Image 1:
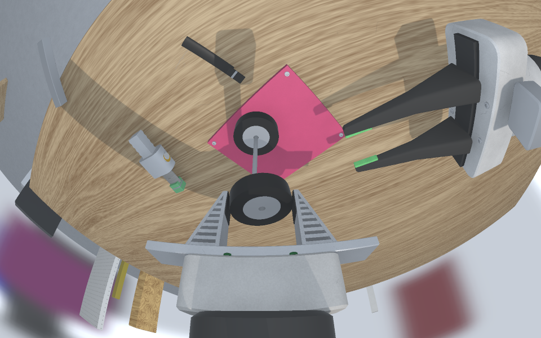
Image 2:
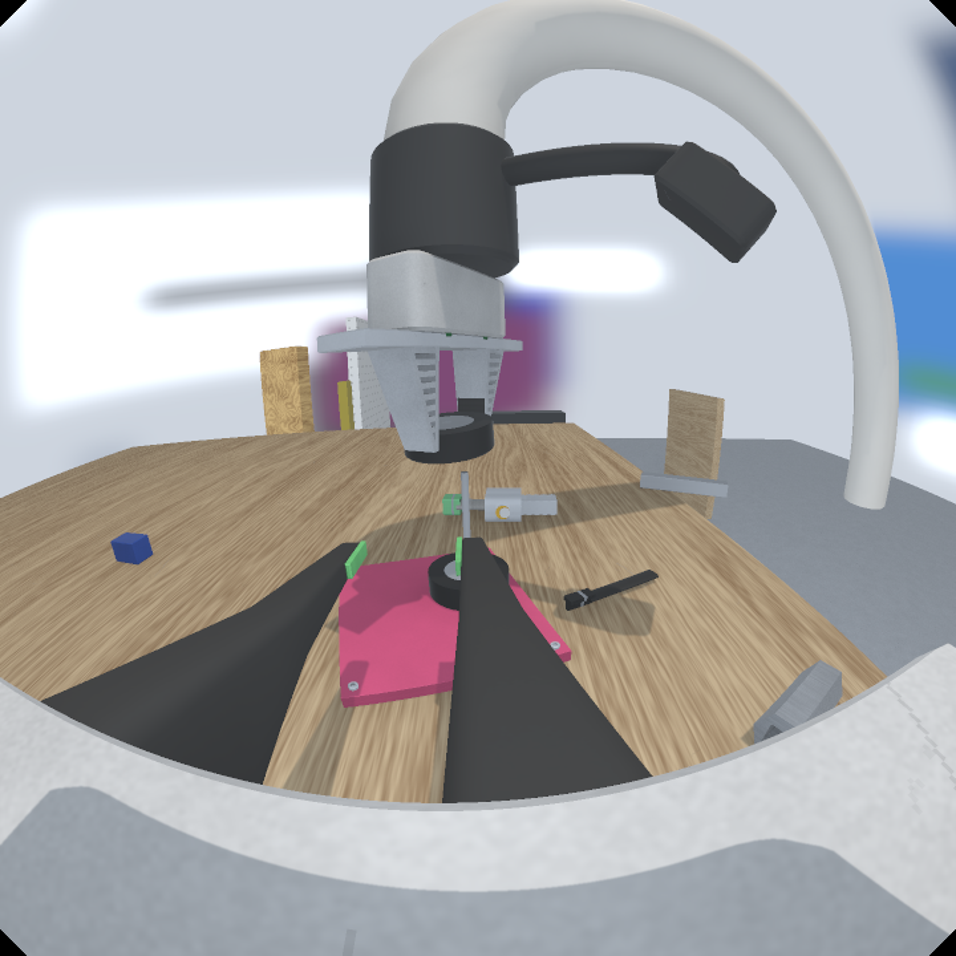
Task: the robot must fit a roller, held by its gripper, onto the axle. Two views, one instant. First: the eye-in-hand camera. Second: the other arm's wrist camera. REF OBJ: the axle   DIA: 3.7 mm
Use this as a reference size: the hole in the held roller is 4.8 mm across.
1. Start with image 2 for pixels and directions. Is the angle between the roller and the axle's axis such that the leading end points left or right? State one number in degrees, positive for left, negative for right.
-3
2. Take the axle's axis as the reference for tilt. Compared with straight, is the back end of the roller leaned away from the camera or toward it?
Toward the camera
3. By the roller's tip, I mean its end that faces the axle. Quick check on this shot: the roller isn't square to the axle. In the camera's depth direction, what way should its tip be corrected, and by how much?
Toward the camera, 6°
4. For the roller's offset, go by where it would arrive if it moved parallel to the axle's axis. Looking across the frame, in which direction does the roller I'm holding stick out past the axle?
To the left.
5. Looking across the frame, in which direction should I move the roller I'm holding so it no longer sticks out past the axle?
To the right.
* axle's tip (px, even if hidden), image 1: (254, 177)
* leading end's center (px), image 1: (259, 194)
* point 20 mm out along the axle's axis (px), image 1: (253, 197)
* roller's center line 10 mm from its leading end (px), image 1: (261, 205)
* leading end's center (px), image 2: (449, 448)
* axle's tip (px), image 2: (464, 472)
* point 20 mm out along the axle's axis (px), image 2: (463, 431)
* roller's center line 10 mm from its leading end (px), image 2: (447, 428)
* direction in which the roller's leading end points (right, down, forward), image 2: [0.08, 0.93, 0.37]
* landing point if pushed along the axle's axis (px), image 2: (450, 472)
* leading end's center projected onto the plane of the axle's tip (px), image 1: (259, 182)
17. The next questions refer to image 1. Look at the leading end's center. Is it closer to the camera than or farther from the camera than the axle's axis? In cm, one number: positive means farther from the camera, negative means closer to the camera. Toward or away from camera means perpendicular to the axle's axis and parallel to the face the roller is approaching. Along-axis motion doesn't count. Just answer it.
0.53
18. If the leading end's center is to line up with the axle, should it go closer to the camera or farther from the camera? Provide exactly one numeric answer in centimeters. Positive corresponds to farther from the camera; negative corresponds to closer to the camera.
-0.53
